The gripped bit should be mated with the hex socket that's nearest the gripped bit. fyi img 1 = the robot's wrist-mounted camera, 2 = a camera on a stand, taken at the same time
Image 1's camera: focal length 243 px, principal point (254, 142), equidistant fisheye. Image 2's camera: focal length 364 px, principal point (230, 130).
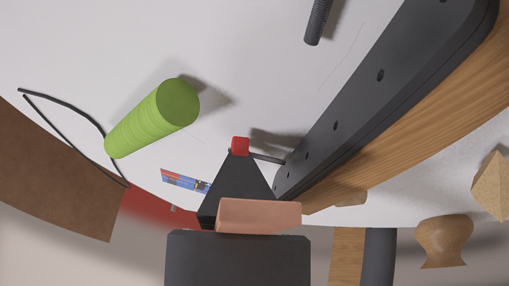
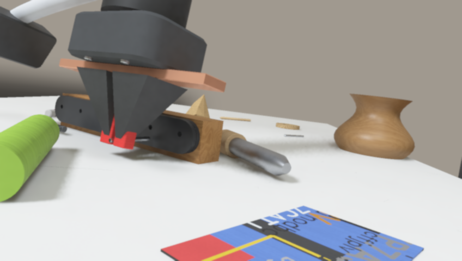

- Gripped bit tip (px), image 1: (285, 162)
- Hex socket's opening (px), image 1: (288, 175)
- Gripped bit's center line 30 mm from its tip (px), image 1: (232, 150)
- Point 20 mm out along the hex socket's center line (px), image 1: (252, 166)
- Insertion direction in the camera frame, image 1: [0.97, 0.24, 0.08]
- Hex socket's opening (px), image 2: (150, 127)
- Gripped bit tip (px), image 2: (149, 138)
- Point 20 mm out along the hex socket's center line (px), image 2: (127, 127)
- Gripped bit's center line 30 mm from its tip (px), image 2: (113, 140)
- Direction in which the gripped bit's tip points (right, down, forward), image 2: [0.56, -0.02, 0.83]
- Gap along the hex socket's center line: 2.1 mm
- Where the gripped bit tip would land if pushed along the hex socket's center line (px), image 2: (151, 138)
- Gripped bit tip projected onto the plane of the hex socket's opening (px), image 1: (288, 163)
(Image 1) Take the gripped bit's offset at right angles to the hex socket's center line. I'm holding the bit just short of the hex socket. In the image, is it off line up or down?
up
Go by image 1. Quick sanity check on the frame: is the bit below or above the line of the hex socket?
Above
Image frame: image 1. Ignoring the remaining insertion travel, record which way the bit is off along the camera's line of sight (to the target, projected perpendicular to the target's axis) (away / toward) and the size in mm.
Away, 4.8 mm
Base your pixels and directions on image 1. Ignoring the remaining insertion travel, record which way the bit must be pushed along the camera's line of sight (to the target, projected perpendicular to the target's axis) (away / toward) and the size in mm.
Toward, 4.8 mm
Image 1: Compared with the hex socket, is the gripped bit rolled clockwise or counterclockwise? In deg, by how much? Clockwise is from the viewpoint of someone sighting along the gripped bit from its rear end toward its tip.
Hard to tell from this view: somewhere between 9° clockwise and 57° counterclockwise. I'd look again from closer, or from another side.
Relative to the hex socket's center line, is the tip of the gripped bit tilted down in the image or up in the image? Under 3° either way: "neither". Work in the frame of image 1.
neither
